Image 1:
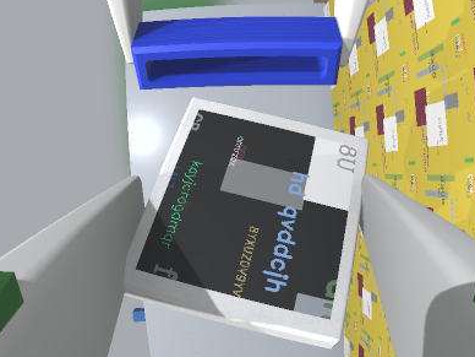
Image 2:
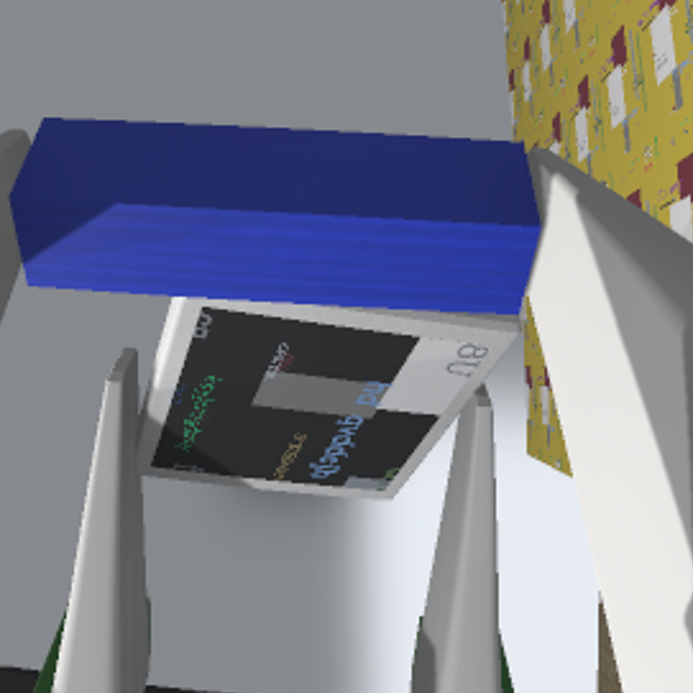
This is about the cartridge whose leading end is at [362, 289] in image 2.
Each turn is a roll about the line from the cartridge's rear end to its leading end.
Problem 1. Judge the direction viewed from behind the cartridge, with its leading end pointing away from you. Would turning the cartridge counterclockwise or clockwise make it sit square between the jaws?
Counterclockwise
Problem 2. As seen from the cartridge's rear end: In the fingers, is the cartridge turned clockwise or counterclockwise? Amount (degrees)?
Clockwise, 5.4°
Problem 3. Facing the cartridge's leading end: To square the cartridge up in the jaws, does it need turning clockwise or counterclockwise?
Clockwise
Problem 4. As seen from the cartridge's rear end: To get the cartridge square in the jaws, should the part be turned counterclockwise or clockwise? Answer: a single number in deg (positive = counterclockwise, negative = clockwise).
5.4
